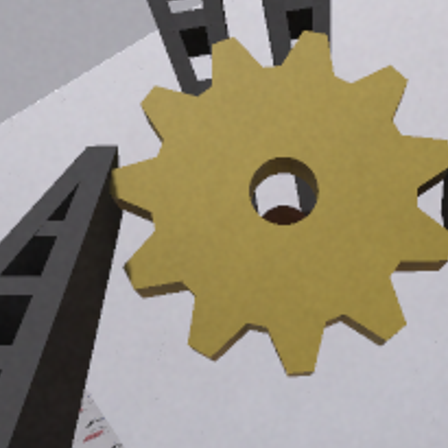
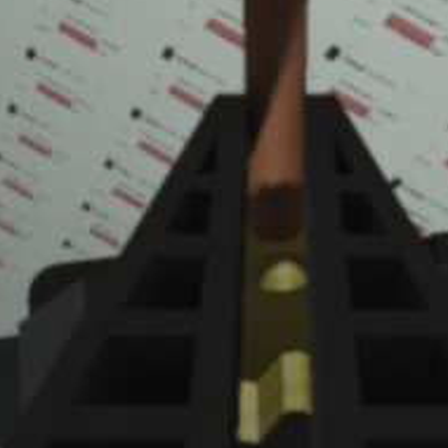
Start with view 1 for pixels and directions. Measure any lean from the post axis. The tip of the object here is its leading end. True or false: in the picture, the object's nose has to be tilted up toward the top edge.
True
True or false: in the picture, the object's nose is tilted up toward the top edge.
False
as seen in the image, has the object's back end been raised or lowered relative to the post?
it's been raised.
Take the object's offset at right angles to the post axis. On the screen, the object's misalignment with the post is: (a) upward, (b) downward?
(a) upward
